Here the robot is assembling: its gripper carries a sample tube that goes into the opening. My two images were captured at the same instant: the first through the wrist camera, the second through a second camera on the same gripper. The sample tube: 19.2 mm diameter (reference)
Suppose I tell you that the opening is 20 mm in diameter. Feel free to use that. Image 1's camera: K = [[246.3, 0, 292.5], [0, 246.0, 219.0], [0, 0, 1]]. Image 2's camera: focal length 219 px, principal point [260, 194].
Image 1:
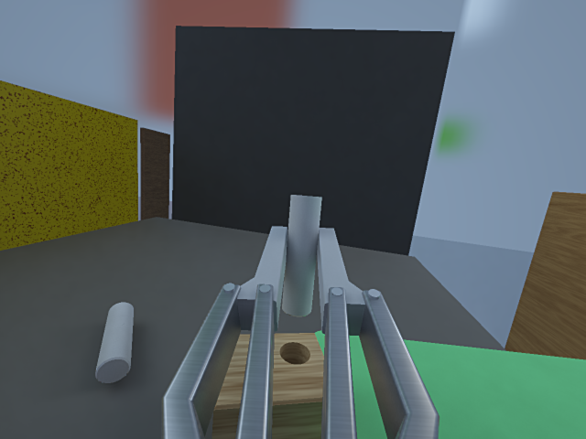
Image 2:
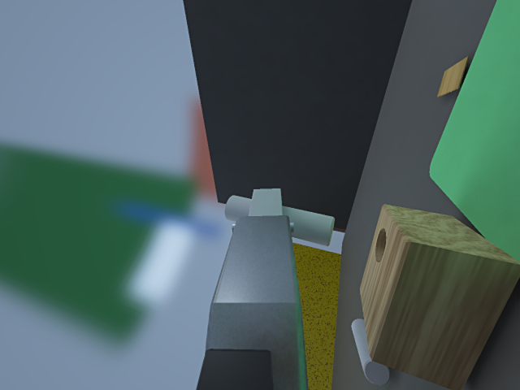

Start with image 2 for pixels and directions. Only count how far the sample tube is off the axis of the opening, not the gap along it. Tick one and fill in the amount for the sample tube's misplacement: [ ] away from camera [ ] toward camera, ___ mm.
Away from camera, 6 mm

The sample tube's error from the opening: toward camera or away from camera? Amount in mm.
Away from camera, 6 mm.

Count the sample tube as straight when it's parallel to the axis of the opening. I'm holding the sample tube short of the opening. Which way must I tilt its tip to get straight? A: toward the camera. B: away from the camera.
B

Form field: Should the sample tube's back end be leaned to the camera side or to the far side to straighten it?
The back end should be leaned 5.1° to the camera side.

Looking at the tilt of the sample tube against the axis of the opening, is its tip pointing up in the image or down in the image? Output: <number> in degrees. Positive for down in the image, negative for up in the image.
+1.3
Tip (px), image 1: [296, 310]
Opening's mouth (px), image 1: [295, 352]
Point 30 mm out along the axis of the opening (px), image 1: [300, 310]
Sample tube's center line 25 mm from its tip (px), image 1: [299, 272]
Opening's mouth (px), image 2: [380, 245]
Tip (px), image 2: [332, 232]
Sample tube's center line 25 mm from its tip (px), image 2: [294, 222]
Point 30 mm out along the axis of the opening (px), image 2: [326, 233]
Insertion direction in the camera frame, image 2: [0.94, 0.18, -0.29]
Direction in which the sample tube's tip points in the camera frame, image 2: [0.91, 0.19, -0.37]
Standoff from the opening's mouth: 27 mm
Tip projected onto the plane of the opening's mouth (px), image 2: [378, 242]
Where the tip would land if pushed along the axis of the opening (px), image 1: [292, 346]

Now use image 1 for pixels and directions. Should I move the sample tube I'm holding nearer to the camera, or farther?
I should move it nearer.

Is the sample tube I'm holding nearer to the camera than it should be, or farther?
It's farther than it should be.
